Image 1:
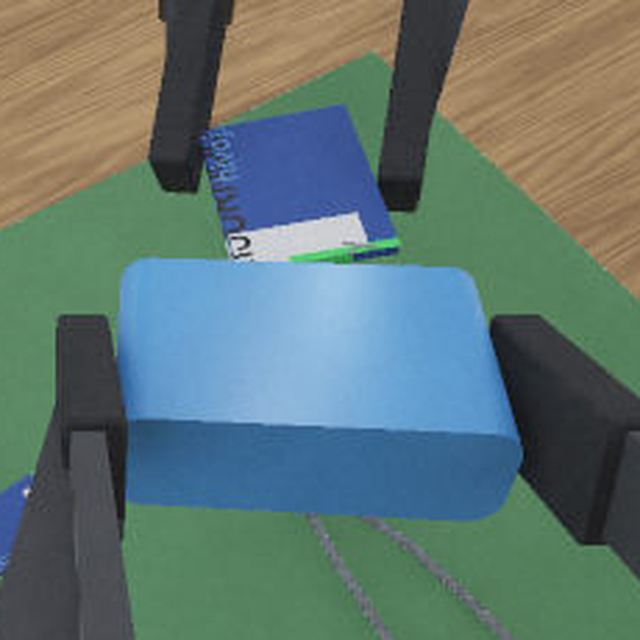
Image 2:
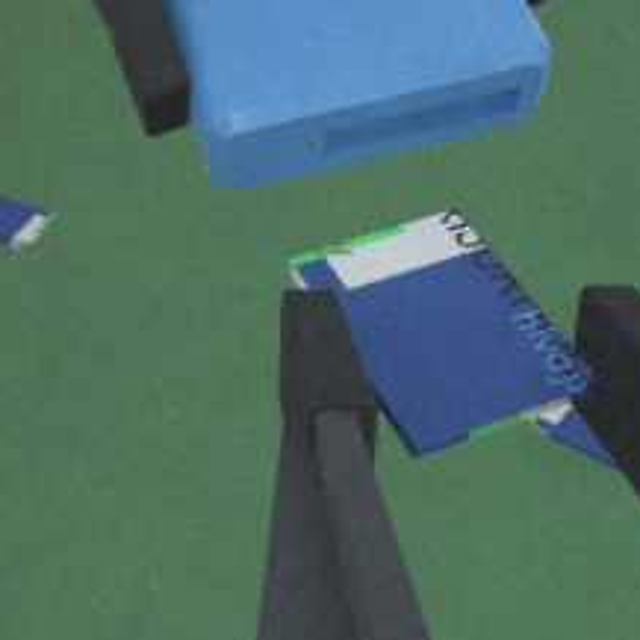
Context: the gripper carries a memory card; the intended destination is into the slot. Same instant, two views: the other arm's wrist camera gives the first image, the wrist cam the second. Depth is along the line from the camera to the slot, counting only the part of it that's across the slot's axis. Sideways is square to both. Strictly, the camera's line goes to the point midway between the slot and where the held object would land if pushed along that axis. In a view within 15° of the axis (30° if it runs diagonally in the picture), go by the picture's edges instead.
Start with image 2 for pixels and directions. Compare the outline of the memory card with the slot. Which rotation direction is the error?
Clockwise

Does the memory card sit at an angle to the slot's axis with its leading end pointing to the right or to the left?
left

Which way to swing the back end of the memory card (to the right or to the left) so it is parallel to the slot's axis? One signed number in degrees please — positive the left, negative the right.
12

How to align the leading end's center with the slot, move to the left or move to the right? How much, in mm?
11.4 mm right

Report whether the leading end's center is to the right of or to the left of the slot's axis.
left

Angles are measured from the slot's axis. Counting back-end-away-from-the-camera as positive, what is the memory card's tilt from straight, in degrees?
-5 degrees

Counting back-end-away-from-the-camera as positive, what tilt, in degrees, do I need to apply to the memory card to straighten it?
5 degrees

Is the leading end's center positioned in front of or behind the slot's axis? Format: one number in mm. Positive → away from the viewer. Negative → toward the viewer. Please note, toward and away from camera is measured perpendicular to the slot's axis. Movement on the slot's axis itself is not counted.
0.6
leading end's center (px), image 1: (317, 263)
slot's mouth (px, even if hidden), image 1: (250, 298)
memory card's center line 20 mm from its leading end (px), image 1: (287, 171)
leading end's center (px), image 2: (372, 238)
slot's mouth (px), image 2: (422, 121)
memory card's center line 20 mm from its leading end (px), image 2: (454, 346)
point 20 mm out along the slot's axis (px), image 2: (475, 240)
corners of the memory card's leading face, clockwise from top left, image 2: (288, 258), (455, 207), (453, 219), (287, 270)
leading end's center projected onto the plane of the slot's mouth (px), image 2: (341, 160)
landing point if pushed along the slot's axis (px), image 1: (325, 324)

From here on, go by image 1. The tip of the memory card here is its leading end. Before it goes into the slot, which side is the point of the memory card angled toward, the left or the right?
It's angled toward the right.

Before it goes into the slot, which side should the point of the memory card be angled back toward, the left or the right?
It should be angled back toward the left.
